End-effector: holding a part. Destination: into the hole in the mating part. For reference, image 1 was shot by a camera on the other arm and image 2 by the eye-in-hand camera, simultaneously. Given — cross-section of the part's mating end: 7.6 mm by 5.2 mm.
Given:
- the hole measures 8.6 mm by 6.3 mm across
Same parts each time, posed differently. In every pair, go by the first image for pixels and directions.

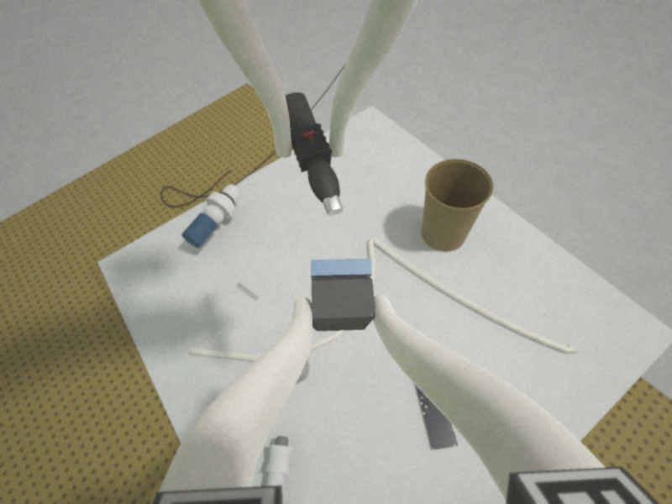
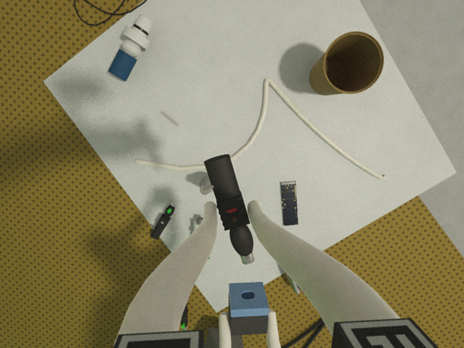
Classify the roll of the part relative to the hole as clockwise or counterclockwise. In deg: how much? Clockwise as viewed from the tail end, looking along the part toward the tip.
0.0°

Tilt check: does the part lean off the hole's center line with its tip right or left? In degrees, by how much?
16.4° right

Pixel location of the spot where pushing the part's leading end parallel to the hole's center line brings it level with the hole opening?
(338, 268)

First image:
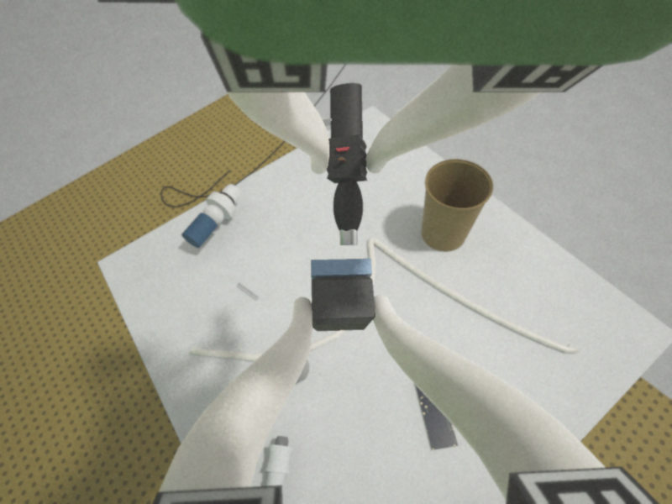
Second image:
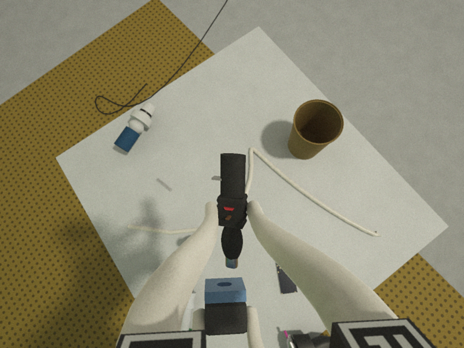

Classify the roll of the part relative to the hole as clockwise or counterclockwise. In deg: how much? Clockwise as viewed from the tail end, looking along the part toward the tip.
21.6° clockwise

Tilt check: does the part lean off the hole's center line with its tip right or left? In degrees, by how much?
2.0° left

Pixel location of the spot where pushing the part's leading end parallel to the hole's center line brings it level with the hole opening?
(350, 268)
